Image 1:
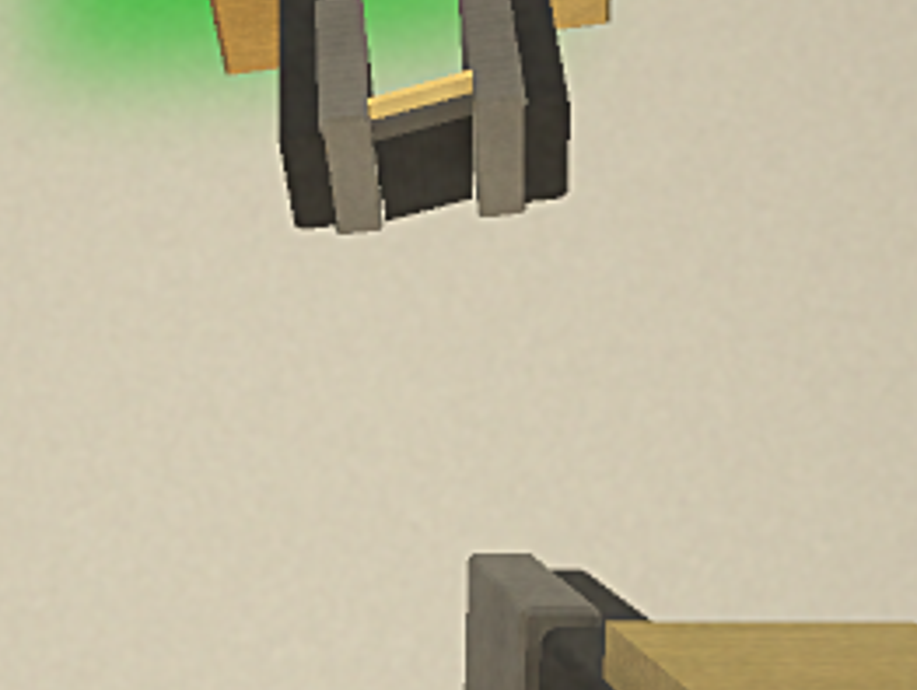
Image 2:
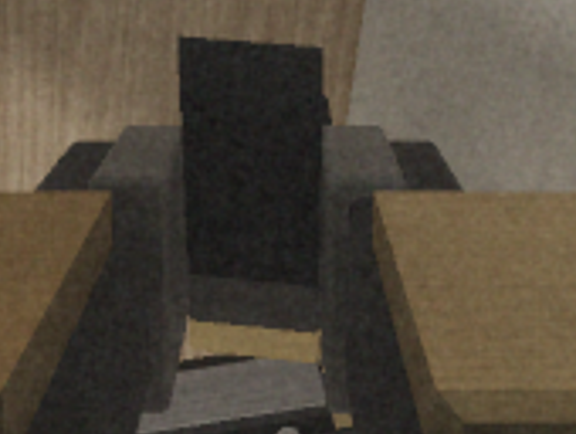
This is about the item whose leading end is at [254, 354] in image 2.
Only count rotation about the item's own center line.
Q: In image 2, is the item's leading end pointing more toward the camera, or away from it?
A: away

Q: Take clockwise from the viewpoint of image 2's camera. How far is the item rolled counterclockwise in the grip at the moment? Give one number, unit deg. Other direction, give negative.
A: -9
